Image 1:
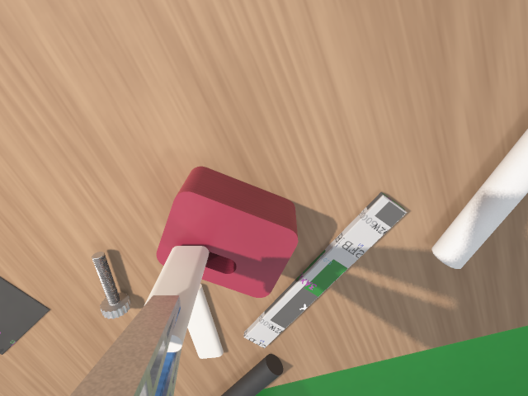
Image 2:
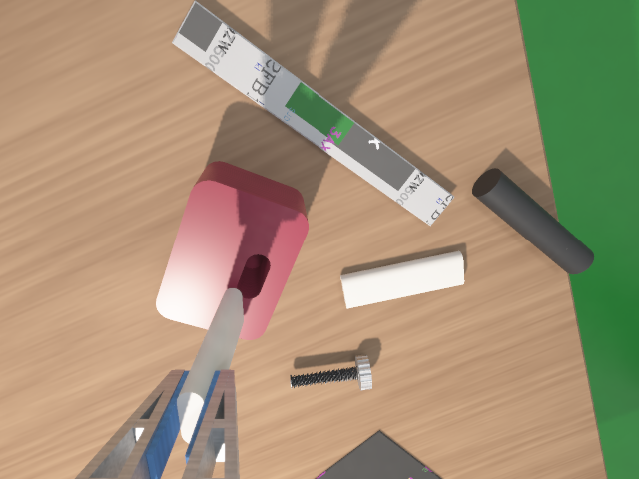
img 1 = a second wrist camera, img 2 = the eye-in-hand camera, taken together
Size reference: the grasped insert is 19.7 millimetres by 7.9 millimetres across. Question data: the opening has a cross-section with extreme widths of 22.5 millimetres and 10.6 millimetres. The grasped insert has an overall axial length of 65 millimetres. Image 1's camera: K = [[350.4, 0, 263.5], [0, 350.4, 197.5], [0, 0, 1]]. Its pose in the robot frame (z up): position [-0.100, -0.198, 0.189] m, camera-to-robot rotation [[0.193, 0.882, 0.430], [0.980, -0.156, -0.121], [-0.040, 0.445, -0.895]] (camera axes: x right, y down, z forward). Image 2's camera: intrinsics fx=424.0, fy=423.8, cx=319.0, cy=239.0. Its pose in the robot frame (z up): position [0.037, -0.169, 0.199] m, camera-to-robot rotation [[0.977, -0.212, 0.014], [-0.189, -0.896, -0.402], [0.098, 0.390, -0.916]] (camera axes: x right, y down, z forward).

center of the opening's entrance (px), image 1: (216, 262)
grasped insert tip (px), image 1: (190, 252)
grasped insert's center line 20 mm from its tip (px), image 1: (181, 273)
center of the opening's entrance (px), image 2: (253, 277)
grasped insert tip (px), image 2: (233, 308)
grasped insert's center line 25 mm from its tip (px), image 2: (221, 341)
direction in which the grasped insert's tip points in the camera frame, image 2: [0.00, -0.35, 0.93]
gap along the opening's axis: 3.7 mm
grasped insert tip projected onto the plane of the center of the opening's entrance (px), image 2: (234, 303)
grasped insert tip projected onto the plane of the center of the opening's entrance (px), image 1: (191, 248)

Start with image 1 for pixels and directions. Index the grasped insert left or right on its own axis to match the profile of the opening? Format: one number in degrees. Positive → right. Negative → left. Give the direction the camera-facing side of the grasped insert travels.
23

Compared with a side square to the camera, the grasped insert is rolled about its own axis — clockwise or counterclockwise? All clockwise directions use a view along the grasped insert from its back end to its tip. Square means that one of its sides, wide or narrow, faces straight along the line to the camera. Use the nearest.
counterclockwise

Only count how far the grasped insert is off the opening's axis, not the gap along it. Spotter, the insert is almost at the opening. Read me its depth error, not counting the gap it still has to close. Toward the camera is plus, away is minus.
+4.3 mm

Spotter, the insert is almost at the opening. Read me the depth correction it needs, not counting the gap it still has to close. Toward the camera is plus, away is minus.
-4.3 mm

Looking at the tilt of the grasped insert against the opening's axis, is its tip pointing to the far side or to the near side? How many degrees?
far side, 6°

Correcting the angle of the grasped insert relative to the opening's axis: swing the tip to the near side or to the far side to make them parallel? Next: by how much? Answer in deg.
near side, 6°
